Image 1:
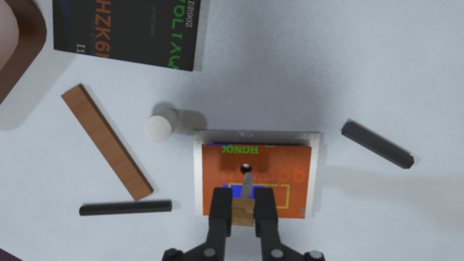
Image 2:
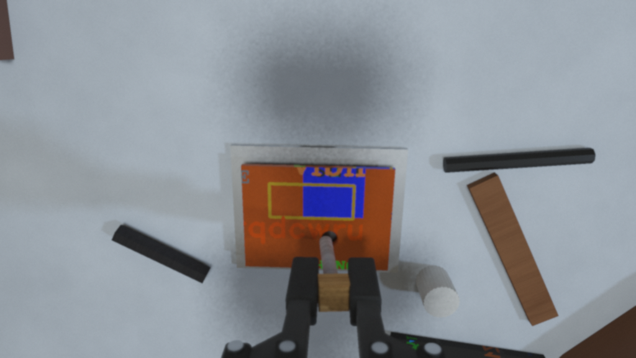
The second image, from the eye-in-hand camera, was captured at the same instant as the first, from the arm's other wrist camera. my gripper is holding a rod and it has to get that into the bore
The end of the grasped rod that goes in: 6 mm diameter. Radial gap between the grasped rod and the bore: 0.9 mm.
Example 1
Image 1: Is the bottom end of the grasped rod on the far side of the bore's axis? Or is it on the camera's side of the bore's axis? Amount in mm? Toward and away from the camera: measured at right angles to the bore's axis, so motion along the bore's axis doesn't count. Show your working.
Image 1: leading end at x=248, y=176, bore at x=246, y=169
Image 2: leading end at x=325, y=241, bore at x=329, y=238
Let g be the gap along the axis, d the offset away from image 1's camera, and s the offset to the right in image 1
s ≈ 1.7 mm
In image 1 it looks 4.3 mm out along the axis: 0.43 g + 0.9 d - 0.01 s = 4.3
In image 2 it looks 1.3 mm out along the axis: 0.45 g - 0.89 d + 0.05 s = 1.3
Solving: g = 6.3 mm, d = 1.8 mm
So: 1.8 mm to the far side
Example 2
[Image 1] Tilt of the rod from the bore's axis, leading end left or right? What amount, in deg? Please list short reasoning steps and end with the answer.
Leading end at x=248, y=176
30 mm back along its center line: x=245, y=200
If it were straight, that would be at x=249, y=200
The difference has a component of 4.7 px left
At about 1.78 px/mm, that's 4.7 / 1.78 = 2.6 mm
Its tail end leans asin(2.6 / 30) = 5° that way, so its leading end points right
So: 5° right
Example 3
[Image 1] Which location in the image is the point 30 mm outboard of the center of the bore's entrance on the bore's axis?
x=246, y=192
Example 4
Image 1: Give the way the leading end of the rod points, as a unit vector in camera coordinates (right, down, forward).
[0.12, -0.31, 0.94]
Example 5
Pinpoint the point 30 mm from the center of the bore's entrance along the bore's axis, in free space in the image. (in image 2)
x=328, y=270
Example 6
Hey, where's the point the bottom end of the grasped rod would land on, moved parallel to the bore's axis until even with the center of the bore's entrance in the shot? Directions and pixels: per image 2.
x=325, y=235
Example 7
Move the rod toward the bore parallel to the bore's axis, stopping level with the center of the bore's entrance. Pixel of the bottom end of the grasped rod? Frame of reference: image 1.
x=248, y=172
